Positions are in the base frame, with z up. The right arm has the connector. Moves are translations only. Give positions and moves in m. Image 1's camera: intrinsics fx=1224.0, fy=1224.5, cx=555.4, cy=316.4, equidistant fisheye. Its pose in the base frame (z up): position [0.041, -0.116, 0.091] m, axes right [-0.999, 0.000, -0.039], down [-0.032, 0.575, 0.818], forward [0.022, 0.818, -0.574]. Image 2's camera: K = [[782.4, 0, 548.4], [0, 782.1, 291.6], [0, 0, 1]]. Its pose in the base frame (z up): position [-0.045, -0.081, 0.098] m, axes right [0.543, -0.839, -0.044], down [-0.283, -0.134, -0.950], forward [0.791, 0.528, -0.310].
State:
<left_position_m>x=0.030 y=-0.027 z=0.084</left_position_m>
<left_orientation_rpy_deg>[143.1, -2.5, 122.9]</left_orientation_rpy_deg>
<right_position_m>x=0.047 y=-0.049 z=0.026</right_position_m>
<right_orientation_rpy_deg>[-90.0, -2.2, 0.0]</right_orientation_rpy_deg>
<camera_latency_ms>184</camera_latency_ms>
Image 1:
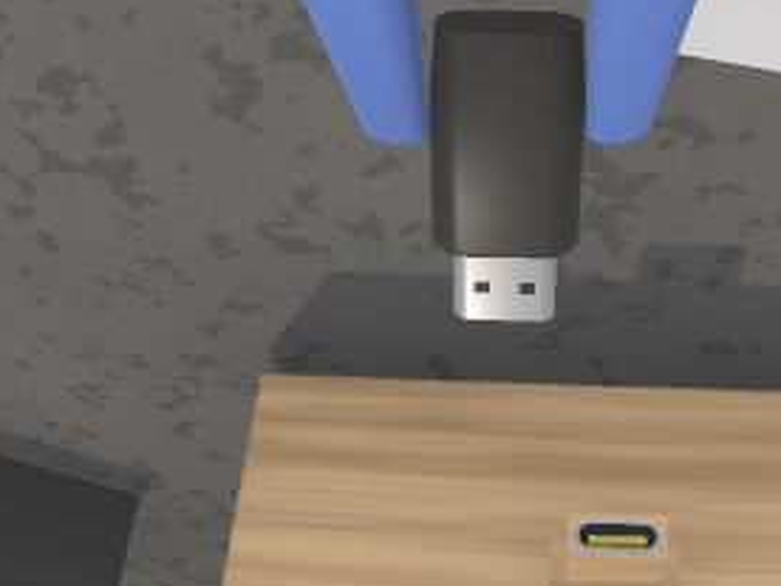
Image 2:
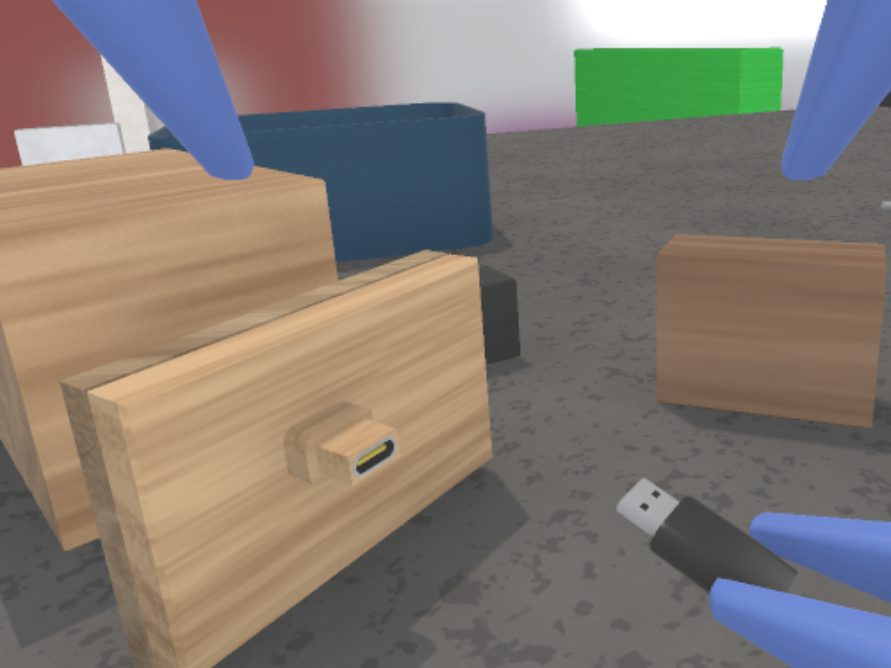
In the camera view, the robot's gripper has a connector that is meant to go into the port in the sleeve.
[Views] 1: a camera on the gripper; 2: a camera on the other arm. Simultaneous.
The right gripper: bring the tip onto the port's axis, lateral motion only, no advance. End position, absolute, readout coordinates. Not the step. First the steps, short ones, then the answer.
Now at x=0.047 y=-0.049 z=0.026
Move by x=-0.011 y=0.000 z=0.000
x: 0.047 - 0.011 = 0.036
y: -0.049 + 0.000 = -0.049
z: 0.026 + 0.000 = 0.026
Answer: x=0.036 y=-0.049 z=0.026
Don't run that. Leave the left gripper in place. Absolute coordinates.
x=0.030 y=-0.027 z=0.084
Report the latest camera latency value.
184 ms
